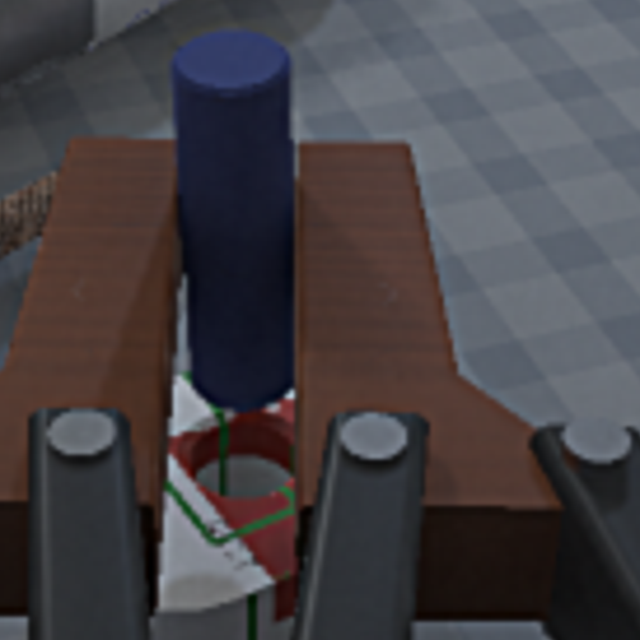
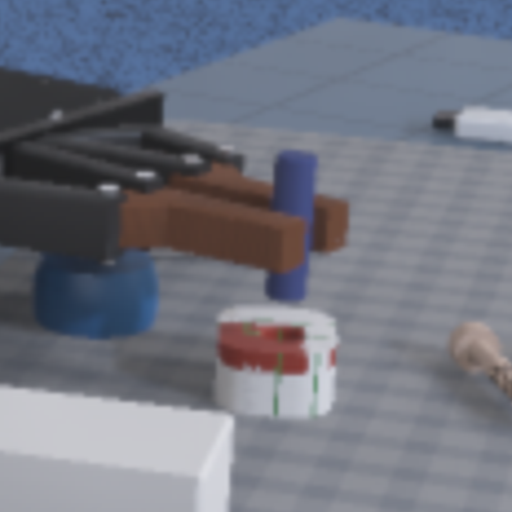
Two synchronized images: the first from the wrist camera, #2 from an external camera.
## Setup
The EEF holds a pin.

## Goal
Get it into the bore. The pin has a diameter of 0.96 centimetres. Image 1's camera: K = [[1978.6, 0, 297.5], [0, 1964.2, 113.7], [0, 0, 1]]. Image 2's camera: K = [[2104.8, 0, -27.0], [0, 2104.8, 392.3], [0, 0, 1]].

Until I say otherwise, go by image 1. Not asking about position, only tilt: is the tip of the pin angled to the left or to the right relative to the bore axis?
Right

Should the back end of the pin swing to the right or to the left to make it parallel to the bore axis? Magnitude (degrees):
Right, 2°
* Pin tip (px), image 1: [244, 379]
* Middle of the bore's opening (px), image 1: [243, 452]
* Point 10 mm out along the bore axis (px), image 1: [244, 368]
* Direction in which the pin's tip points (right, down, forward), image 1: [0.02, 0.83, 0.56]
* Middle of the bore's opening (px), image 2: [283, 333]
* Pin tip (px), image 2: [285, 297]
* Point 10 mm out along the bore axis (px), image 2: [286, 292]
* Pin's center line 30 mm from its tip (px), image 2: [295, 171]
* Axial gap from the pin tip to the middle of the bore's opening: 8.9 mm
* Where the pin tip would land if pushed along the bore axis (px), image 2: [282, 333]
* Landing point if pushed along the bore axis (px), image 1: [243, 453]

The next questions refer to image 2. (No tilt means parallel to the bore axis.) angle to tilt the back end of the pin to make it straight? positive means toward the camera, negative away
+2°

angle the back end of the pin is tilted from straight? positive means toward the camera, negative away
-2°
